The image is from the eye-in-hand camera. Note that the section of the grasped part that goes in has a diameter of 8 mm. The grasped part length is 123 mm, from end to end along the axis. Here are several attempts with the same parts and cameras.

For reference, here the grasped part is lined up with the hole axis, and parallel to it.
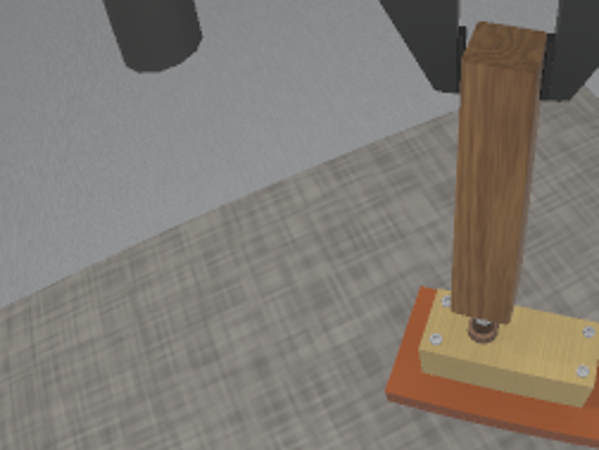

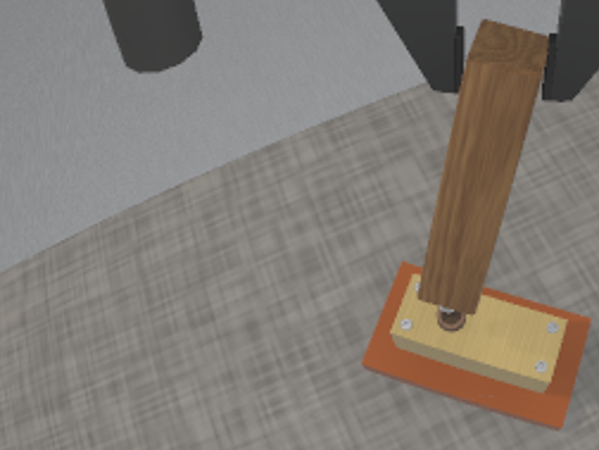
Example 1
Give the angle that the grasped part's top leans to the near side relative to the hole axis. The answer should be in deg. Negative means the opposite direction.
-7

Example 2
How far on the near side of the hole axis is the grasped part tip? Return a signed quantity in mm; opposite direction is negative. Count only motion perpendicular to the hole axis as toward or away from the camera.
2
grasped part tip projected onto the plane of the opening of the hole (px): (449,318)

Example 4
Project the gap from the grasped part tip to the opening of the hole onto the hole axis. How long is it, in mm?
Hard to tell from this far: roughly 0 to 22 mm. A closer look would help.

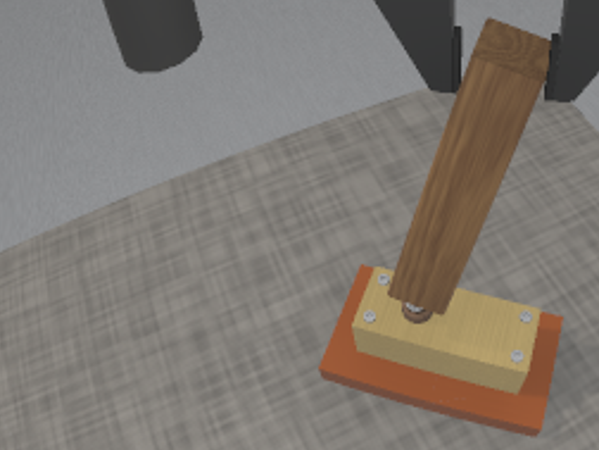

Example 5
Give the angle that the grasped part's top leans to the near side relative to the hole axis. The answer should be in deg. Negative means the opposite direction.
2

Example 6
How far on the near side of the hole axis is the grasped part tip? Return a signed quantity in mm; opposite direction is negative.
1
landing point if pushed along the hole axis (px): (415,306)
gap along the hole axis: 3 mm

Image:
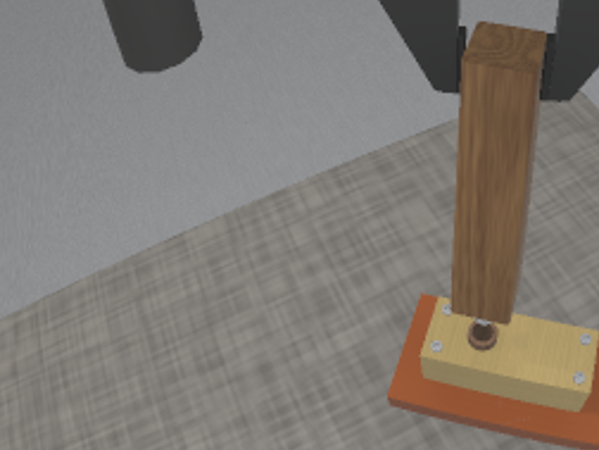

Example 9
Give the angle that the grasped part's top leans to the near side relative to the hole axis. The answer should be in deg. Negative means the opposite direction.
0

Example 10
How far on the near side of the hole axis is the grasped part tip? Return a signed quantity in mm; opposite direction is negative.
0
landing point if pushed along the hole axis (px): (482,332)
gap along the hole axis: 14 mm

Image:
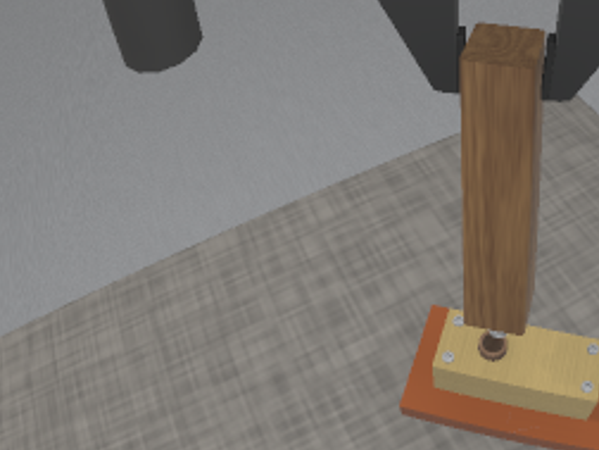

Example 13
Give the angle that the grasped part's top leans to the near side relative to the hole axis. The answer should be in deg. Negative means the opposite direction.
-2

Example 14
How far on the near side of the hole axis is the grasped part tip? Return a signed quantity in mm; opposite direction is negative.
5
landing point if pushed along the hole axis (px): (496,353)
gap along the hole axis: 22 mm

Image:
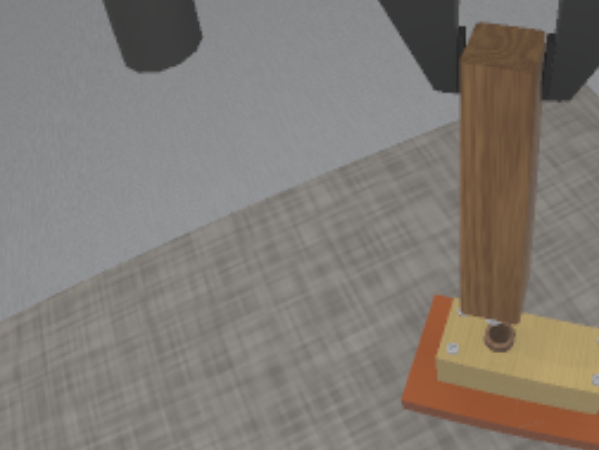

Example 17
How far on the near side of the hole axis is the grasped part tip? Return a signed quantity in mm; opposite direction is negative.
-2
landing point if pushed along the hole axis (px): (492,328)
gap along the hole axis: 11 mm

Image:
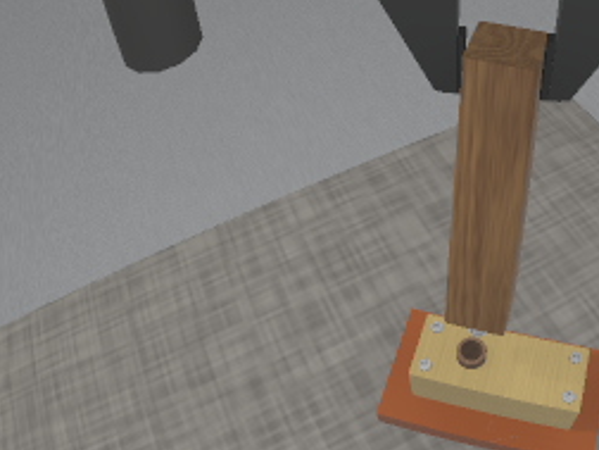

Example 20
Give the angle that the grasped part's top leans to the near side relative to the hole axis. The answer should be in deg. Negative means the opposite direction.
-3

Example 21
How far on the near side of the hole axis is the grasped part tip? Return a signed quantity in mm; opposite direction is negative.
-2
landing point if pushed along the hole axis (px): (476,346)
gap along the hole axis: 17 mm

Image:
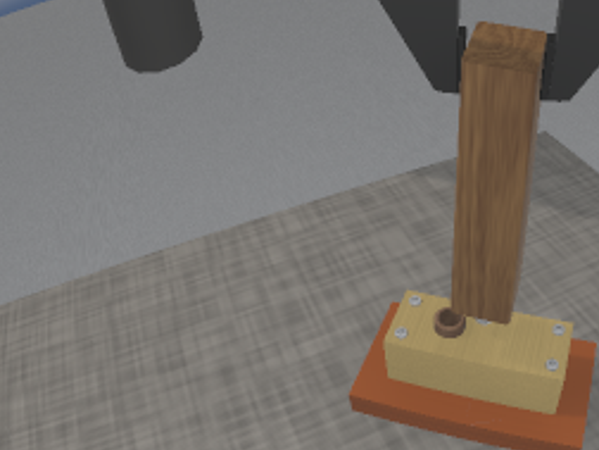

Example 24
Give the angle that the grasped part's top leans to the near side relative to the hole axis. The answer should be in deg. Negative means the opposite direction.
13

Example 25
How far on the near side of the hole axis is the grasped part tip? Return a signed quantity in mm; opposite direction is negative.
1
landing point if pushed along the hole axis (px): (483,320)
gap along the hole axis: 3 mm
